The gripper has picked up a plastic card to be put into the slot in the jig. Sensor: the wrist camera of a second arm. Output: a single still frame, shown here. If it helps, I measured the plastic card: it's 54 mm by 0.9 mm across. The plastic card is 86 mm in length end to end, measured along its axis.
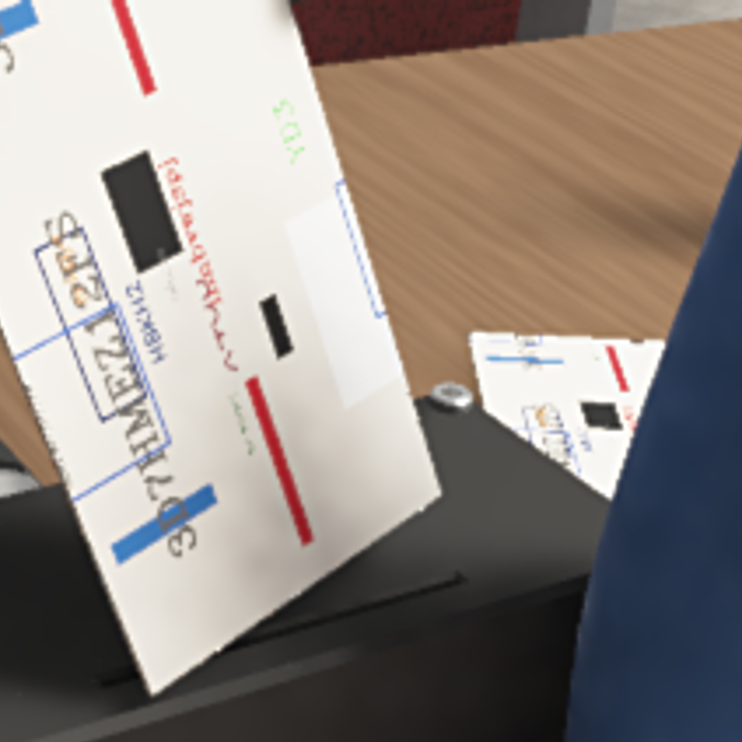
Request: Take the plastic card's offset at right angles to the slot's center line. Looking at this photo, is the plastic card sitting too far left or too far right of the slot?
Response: It's sitting too far right.
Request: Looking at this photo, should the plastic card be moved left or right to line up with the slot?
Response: It should be moved left.
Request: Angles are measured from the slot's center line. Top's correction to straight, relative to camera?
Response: 10.8° toward the camera.
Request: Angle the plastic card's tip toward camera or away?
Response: away
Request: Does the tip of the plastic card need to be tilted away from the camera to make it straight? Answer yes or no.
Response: yes
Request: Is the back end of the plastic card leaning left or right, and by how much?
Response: Left, 23.3°
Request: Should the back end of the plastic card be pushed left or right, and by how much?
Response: Right, 23.3°
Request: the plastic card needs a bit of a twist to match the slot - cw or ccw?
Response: cw
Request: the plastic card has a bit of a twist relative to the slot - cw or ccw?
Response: ccw
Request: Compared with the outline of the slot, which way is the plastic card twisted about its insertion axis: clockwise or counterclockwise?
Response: It's twisted counterclockwise.
